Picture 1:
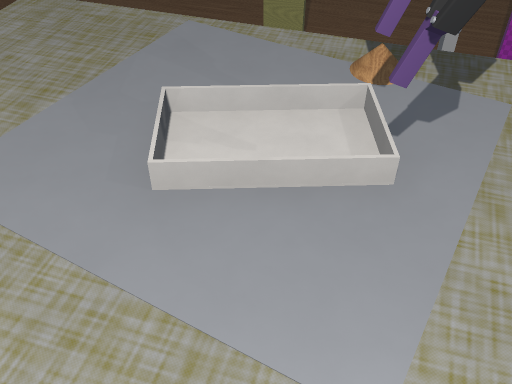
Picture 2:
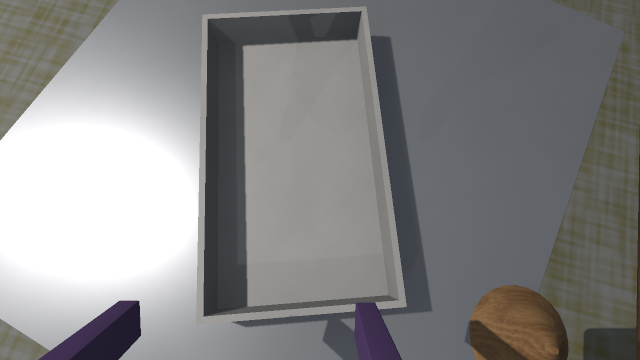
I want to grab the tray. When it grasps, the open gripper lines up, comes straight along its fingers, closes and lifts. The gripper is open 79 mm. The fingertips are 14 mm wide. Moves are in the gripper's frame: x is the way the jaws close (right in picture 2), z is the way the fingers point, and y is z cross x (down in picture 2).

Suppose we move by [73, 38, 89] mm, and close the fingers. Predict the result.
A finger hits the tray on the way in.

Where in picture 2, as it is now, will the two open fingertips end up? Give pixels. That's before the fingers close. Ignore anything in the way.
[327, 301] and [445, 302]

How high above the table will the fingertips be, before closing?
5 mm

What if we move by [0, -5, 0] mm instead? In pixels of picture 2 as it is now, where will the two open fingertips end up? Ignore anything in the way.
[139, 306] and [355, 308]
